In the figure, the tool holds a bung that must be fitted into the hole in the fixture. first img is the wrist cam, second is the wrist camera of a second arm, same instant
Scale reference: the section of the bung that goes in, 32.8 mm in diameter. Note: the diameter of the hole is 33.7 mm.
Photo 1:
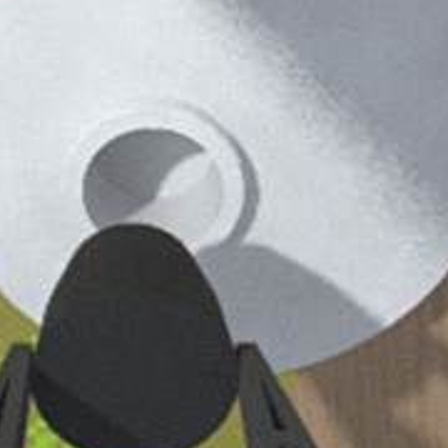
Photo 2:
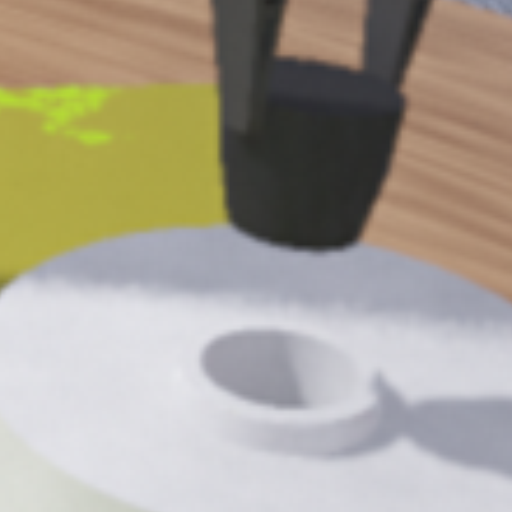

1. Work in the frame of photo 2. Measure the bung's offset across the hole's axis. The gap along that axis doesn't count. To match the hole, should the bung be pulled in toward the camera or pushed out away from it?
Pushed out

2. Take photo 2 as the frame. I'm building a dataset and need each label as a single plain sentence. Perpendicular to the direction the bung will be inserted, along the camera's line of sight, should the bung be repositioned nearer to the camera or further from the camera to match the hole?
It should be repositioned further from the camera.

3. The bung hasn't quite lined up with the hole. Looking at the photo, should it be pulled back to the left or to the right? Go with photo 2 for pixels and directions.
It should be pulled back to the right.

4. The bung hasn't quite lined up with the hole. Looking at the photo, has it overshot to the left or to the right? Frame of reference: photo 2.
It has overshot to the left.
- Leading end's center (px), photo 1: (132, 281)
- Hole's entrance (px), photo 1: (152, 192)
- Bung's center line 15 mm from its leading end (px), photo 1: (133, 329)
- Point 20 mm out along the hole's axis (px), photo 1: (152, 237)
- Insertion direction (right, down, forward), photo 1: [0.04, -0.32, 0.95]
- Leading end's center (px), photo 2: (293, 223)
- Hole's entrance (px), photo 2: (280, 367)
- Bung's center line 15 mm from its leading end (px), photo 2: (305, 151)
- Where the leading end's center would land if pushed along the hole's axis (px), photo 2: (273, 376)
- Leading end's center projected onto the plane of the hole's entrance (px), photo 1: (136, 199)

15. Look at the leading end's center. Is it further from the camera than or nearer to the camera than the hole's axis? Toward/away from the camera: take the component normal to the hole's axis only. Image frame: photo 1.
Further
